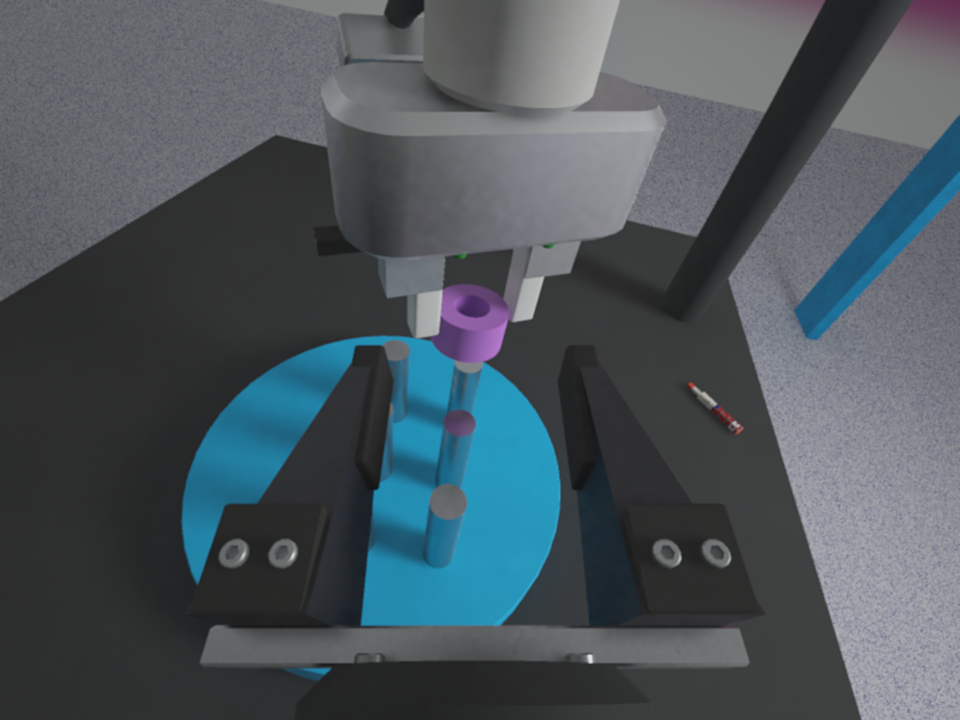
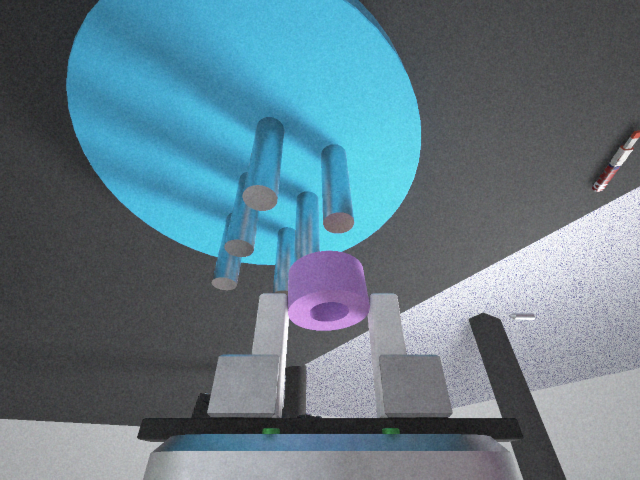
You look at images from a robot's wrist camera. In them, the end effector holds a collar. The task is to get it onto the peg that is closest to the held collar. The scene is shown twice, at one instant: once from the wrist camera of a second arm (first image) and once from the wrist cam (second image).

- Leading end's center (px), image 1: (466, 338)
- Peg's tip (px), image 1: (468, 362)
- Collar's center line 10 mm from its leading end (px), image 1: (469, 322)
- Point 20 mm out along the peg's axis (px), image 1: (473, 335)
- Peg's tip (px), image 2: (338, 223)
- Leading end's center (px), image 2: (325, 274)
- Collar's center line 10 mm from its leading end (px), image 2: (327, 293)
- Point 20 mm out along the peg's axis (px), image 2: (341, 256)
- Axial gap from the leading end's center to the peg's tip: 25.3 mm
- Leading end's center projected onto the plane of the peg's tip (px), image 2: (324, 232)
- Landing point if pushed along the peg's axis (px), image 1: (460, 373)

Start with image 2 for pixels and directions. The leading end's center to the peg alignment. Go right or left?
Right

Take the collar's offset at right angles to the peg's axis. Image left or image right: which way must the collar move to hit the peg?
Image right

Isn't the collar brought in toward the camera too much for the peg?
No

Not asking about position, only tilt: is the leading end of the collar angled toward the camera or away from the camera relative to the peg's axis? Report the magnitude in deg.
2 degrees away

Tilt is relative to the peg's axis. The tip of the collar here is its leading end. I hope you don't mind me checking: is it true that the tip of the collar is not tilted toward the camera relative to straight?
Yes
